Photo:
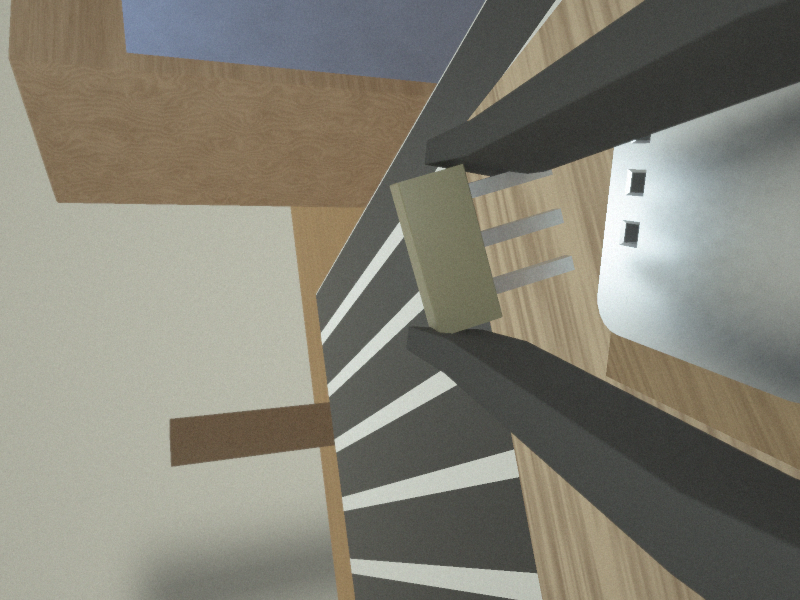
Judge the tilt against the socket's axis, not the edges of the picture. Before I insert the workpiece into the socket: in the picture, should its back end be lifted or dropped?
Lifted

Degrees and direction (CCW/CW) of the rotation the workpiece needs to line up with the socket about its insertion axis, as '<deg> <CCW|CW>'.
6 CW

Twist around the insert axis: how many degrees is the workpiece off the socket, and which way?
6°, counterclockwise

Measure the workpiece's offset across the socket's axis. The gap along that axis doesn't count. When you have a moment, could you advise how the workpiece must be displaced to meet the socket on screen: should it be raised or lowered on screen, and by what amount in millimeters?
Raised, 8.3 mm

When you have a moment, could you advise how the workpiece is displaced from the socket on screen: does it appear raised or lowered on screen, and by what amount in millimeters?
Lowered, 8.3 mm

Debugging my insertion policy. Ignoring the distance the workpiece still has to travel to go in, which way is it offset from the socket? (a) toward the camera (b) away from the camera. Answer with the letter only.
b

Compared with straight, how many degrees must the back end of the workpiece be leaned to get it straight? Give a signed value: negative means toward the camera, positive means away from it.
-12°

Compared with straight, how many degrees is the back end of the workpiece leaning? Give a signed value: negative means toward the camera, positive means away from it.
+12°

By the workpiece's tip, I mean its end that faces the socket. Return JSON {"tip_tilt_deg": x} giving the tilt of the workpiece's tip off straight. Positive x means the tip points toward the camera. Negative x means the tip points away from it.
{"tip_tilt_deg": 12}
